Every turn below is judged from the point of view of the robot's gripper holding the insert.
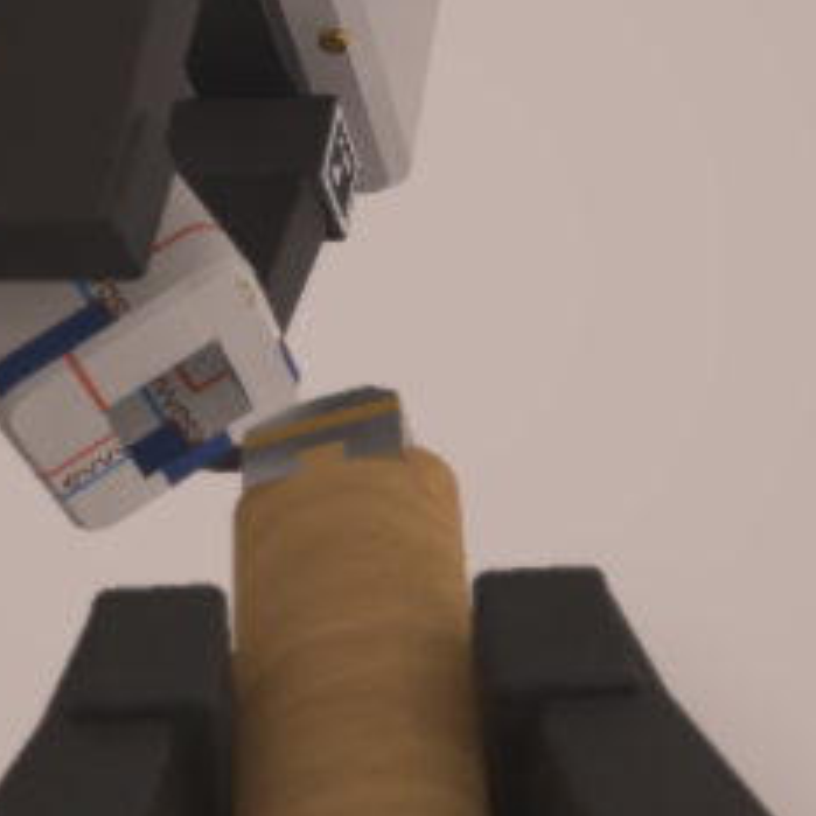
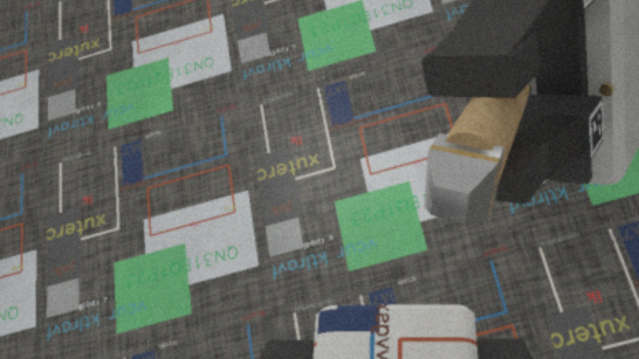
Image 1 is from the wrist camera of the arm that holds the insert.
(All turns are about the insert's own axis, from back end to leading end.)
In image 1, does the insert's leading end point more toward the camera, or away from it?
away
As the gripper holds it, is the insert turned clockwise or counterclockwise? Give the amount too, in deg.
counterclockwise, 15°
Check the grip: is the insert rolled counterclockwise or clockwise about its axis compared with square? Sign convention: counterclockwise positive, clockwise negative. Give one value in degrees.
15
